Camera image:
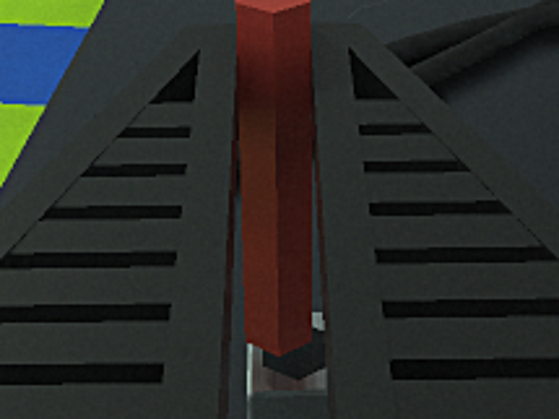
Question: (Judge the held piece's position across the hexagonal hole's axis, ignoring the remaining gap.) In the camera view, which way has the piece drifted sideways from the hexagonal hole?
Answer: To the left
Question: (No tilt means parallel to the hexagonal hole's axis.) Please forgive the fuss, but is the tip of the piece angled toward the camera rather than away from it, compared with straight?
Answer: No
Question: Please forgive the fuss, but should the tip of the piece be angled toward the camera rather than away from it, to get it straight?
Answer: Yes
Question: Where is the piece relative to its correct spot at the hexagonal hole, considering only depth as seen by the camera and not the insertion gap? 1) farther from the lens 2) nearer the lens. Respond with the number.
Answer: 1
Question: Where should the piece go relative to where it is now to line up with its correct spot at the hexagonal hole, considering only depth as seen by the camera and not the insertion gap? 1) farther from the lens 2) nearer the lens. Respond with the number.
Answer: 2
